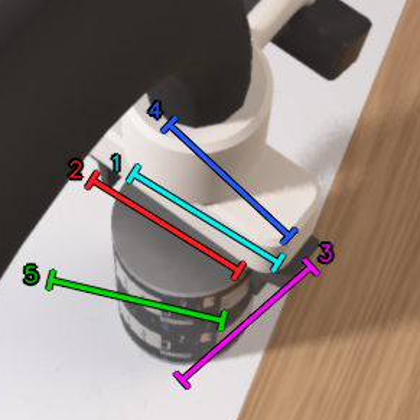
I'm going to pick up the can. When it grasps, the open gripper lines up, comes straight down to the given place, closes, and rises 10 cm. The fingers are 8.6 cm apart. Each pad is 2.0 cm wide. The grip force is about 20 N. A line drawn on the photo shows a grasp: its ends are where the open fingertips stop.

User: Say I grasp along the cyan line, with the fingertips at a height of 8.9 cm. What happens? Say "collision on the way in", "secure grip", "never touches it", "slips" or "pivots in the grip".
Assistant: secure grip
